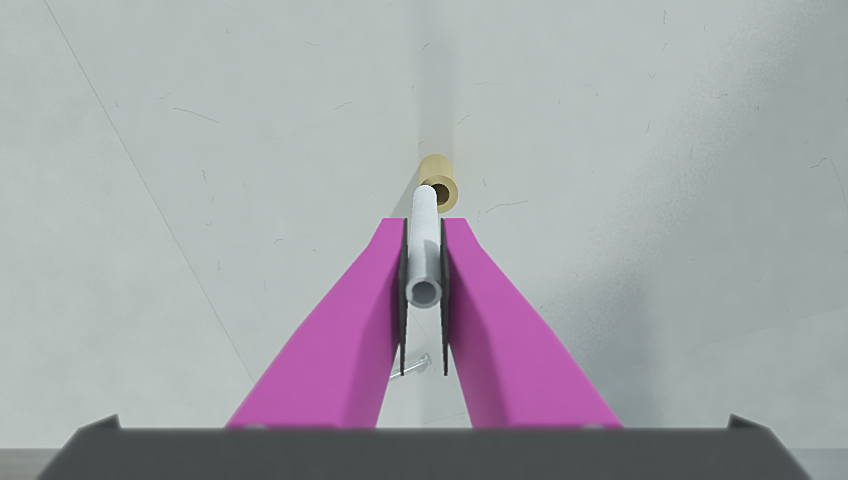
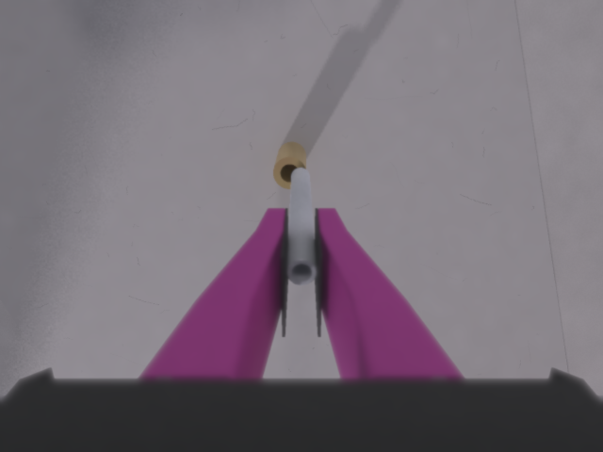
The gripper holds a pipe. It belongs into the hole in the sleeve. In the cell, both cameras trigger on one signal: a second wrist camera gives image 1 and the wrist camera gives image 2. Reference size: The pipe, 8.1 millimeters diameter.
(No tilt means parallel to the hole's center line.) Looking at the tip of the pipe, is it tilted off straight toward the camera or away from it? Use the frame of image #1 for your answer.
Away
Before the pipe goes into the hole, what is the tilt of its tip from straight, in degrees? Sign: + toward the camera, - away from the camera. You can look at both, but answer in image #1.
-2.6°
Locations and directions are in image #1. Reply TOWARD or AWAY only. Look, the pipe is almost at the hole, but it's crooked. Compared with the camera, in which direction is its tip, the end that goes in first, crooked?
AWAY
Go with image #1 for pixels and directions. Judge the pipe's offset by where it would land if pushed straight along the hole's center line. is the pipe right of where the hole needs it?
no
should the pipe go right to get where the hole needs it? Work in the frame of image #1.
yes
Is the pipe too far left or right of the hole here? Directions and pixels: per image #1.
left
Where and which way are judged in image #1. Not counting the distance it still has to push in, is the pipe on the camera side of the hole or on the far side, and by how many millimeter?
On the camera side, 0.9 mm.
